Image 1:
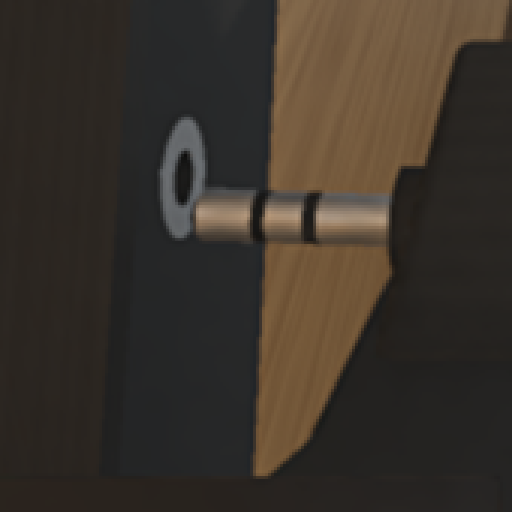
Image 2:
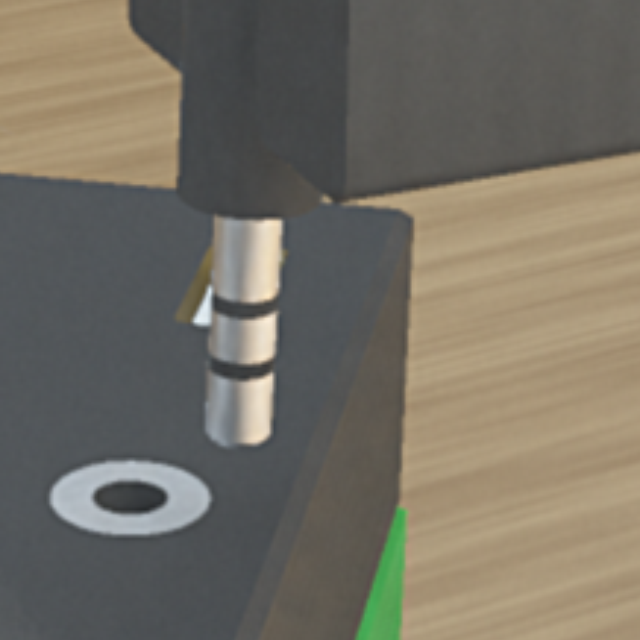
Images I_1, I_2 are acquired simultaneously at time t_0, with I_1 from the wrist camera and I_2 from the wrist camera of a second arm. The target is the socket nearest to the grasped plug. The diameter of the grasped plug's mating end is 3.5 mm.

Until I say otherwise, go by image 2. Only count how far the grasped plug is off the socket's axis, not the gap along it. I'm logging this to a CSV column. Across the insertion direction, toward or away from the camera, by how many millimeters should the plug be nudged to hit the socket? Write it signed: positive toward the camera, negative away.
1.3
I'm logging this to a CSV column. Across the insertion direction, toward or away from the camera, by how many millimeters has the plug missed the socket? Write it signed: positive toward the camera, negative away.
-1.3
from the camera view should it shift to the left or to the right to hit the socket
to the left
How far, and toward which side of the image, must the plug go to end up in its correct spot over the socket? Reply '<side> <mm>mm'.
left 5.7mm
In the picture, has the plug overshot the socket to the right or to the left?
It has overshot to the right.
